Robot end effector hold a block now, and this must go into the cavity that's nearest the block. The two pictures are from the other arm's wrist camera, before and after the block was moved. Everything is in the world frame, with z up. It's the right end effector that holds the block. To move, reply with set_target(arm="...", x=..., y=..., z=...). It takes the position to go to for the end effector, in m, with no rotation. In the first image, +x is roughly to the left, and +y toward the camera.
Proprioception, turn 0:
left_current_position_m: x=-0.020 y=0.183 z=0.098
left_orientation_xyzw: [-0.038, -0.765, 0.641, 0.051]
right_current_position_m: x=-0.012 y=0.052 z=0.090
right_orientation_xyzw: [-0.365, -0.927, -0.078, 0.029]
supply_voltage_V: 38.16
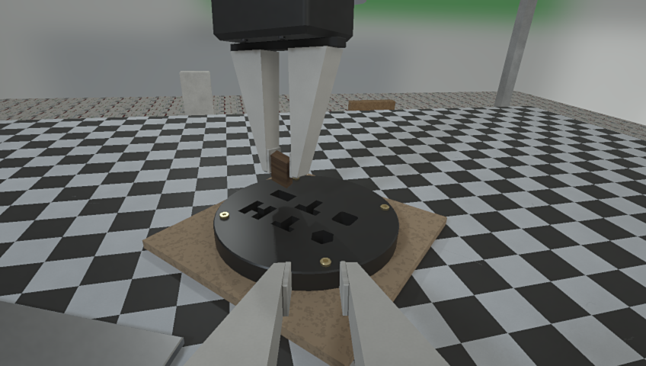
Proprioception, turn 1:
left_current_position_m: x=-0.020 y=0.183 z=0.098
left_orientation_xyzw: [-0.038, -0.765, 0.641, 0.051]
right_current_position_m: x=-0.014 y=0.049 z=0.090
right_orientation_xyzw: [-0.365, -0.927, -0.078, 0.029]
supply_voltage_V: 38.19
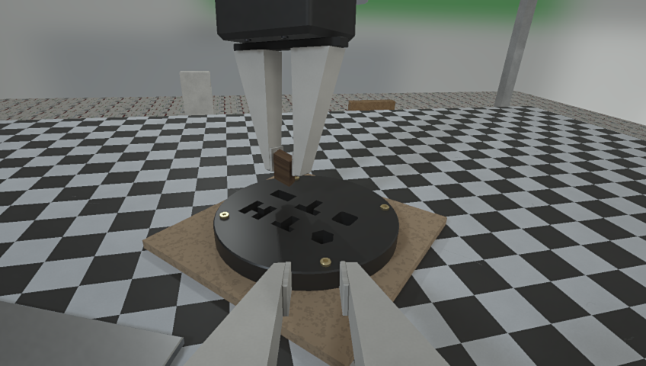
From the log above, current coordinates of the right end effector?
x=-0.014 y=0.049 z=0.090
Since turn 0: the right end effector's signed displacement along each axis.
x=-0.002 y=-0.003 z=0.000
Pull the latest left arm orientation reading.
[-0.038, -0.765, 0.641, 0.051]
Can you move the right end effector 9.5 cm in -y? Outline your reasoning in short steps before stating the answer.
Now at x=-0.014 y=0.049 z=0.090
Move by x=0.000 y=-0.095 z=0.000
x: -0.014 + 0.000 = -0.014
y: 0.049 - 0.095 = -0.046
z: 0.090 + 0.000 = 0.090
Answer: set_target(arm="right", x=-0.014, y=-0.046, z=0.090)
